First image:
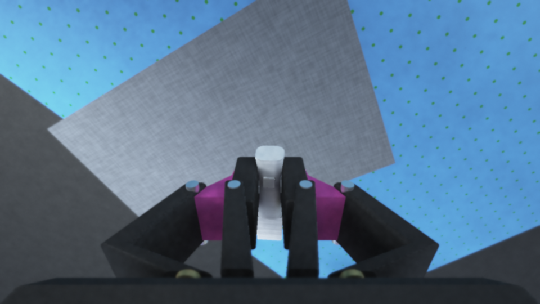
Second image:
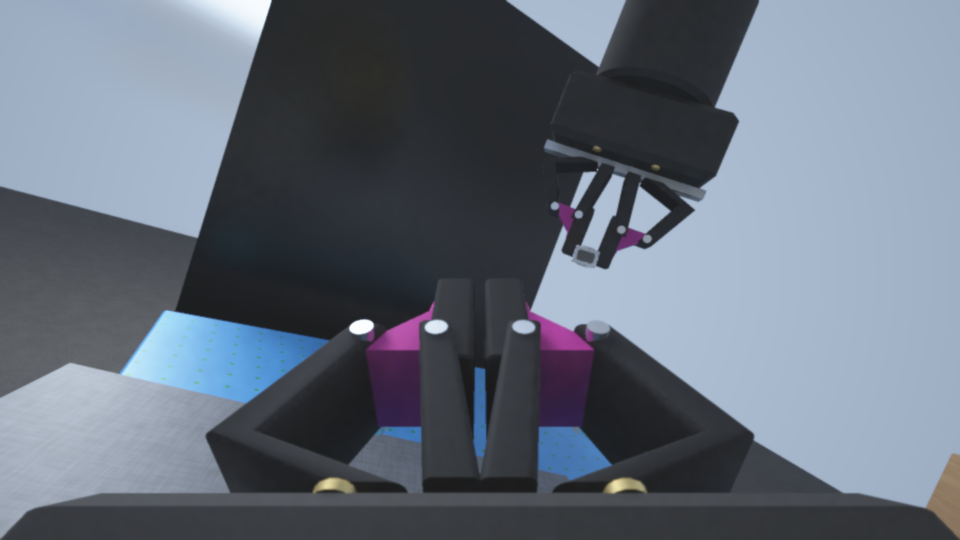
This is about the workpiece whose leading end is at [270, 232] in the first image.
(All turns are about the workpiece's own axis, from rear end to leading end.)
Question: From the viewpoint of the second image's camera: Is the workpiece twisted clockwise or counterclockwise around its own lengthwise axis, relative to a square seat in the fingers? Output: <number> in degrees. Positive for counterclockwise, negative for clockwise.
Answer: 4
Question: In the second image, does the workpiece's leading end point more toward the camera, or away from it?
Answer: toward
